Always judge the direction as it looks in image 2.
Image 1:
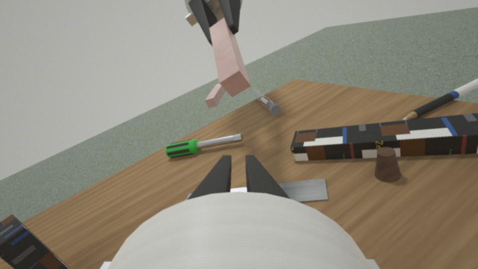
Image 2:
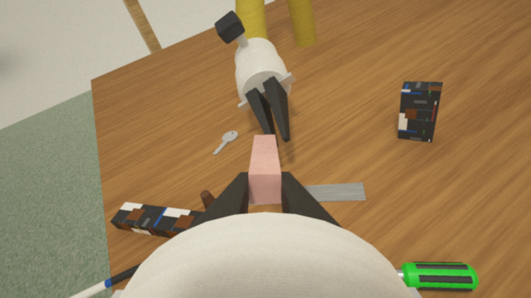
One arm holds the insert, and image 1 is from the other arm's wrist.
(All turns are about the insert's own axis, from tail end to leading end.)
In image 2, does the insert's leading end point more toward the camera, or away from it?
away
